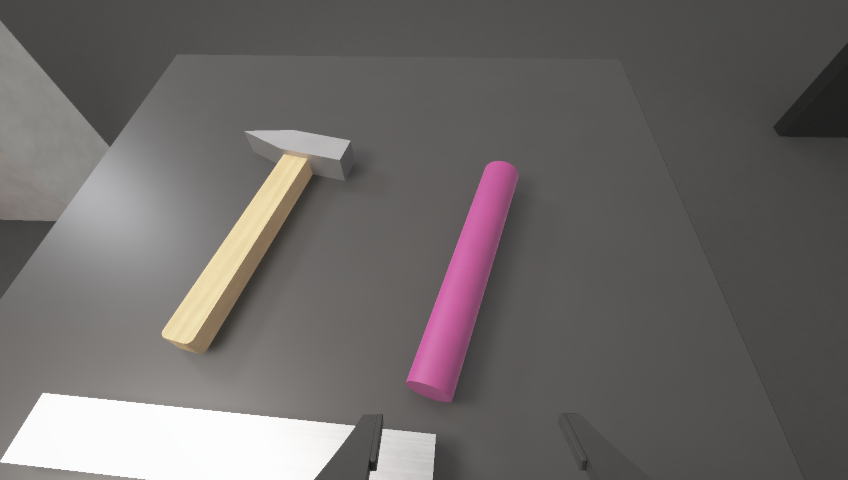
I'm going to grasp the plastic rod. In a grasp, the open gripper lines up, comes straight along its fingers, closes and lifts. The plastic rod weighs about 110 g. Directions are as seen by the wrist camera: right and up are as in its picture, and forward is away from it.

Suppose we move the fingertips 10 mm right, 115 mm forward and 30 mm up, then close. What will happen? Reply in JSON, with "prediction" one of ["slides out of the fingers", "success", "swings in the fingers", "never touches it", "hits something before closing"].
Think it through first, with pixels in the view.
Open fingertips: (416, 293) and (513, 292)
Their height above the table: 27 mm
Way in: clear.
The fingers overlap it by 5 mm from their tips.
They meet a corner or a slope.
That's too steep for friction to hold.
Answer: {"prediction": "slides out of the fingers"}

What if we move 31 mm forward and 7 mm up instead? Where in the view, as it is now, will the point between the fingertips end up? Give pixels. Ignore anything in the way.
(462, 370)

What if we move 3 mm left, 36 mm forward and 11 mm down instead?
(454, 406)
